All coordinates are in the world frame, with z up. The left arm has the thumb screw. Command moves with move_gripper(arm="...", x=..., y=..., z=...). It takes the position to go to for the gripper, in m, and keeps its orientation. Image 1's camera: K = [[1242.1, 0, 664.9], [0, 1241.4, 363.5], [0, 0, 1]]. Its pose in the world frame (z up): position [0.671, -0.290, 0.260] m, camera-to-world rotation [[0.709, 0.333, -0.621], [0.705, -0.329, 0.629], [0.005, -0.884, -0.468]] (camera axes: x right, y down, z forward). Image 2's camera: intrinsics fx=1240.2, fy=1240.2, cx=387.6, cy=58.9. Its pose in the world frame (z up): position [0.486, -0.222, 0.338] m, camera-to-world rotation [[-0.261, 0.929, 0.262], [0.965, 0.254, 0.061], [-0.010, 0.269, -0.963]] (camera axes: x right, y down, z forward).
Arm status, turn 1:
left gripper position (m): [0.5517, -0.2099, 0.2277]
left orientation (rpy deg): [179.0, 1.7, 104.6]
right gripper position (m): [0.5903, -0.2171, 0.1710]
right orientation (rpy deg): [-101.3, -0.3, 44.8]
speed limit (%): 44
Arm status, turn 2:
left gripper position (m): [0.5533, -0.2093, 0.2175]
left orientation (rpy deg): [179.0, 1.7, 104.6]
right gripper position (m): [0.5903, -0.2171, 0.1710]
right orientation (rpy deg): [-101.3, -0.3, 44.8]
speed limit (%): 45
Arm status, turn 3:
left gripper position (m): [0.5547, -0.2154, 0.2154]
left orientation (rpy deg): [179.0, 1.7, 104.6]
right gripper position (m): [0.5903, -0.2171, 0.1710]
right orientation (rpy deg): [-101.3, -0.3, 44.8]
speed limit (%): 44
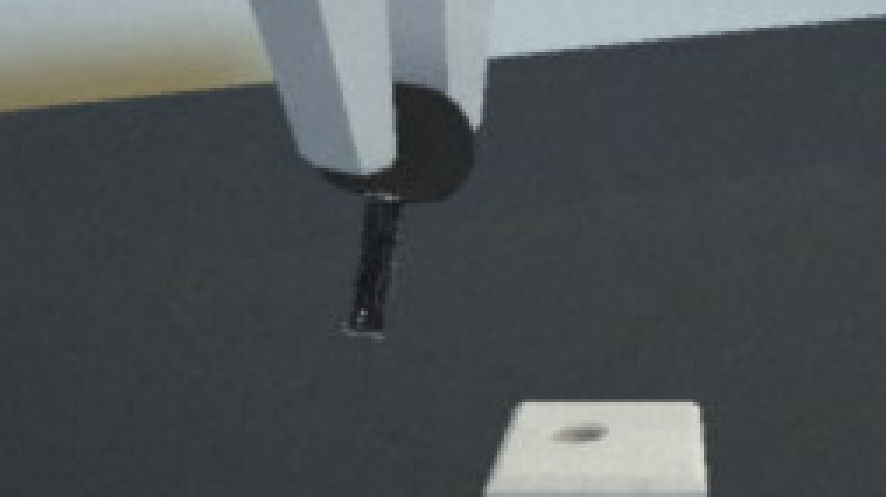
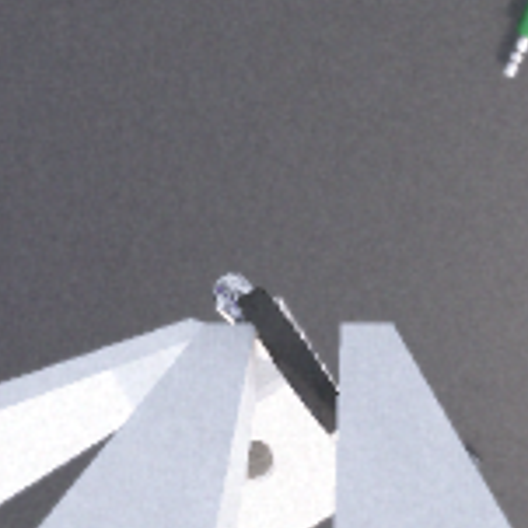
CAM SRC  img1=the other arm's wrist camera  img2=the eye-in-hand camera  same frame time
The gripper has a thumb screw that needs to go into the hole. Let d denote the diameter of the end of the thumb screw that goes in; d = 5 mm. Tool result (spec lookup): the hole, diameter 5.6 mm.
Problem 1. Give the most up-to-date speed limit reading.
44%
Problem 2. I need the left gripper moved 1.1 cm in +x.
move_gripper(arm="left", x=0.5657, y=-0.2154, z=0.2154)
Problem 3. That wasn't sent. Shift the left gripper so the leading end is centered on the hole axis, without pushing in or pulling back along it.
move_gripper(arm="left", x=0.5798, y=-0.2059, z=0.2177)
